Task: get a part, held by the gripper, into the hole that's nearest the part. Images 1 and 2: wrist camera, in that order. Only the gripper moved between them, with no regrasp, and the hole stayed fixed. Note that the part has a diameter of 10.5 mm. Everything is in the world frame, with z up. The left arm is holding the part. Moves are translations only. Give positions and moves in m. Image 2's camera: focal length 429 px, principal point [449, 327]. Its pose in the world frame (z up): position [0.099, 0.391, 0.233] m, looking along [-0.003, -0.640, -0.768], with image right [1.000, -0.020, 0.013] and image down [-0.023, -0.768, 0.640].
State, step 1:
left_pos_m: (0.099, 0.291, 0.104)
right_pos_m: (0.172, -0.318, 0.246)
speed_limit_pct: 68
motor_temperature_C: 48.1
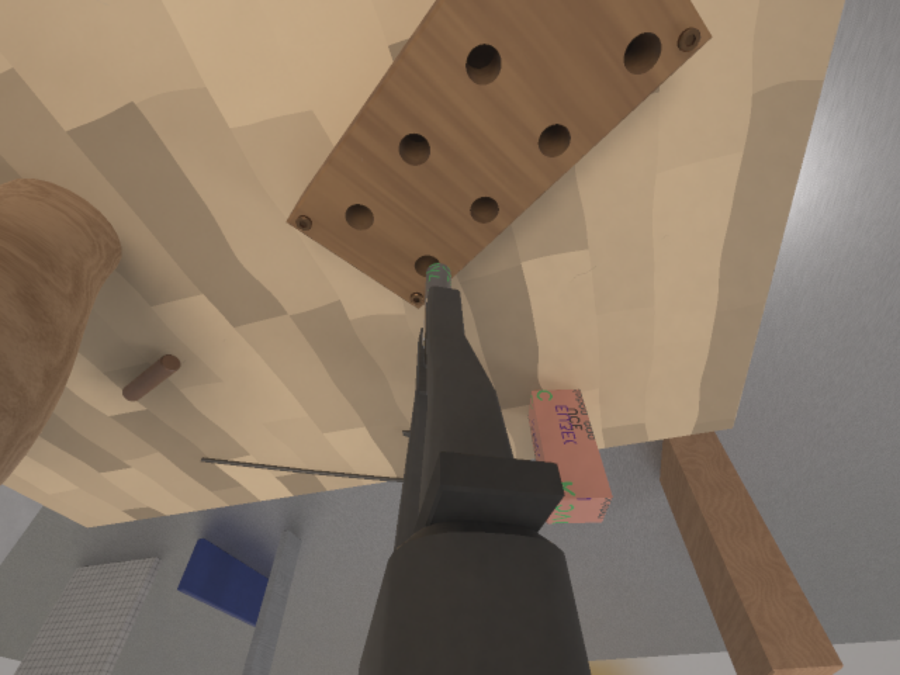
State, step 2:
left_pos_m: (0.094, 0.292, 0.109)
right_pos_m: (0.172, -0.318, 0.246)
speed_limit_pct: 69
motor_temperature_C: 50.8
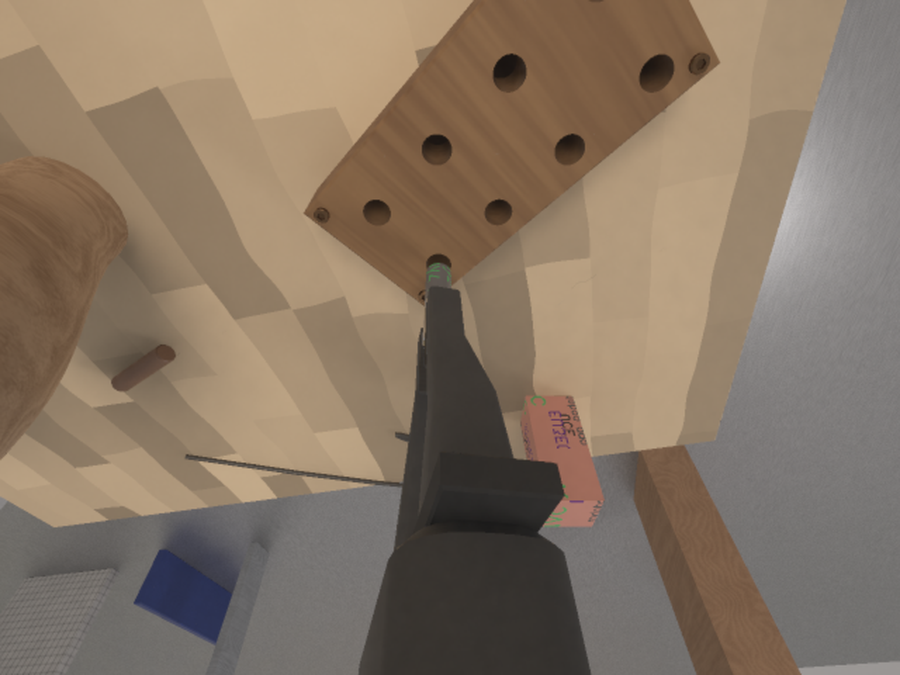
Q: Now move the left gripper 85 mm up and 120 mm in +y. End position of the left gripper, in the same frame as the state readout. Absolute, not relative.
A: (0.094, 0.412, 0.194)

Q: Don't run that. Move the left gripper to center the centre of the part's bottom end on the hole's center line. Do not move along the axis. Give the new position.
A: (0.094, 0.292, 0.109)
